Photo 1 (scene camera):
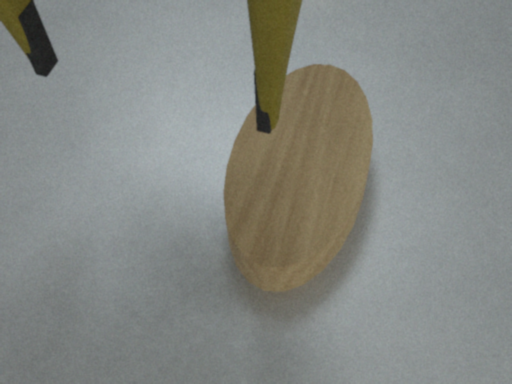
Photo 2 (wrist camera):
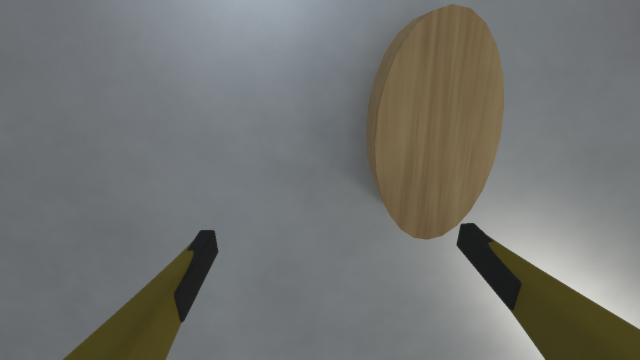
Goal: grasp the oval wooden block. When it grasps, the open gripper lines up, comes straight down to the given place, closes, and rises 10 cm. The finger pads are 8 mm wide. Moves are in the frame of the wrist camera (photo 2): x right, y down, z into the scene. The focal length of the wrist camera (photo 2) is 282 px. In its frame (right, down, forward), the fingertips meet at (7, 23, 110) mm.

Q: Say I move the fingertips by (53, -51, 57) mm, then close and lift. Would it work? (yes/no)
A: yes

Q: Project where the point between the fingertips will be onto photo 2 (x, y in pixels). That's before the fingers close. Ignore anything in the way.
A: (421, 132)

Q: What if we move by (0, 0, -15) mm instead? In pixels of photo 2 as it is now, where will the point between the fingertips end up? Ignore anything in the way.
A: (341, 246)

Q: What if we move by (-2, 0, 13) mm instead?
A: (332, 231)

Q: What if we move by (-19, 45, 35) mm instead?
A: (298, 311)

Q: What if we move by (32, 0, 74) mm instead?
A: (381, 214)

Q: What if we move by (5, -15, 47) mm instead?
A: (342, 193)

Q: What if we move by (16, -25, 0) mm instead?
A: (378, 172)

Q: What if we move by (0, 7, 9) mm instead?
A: (337, 251)
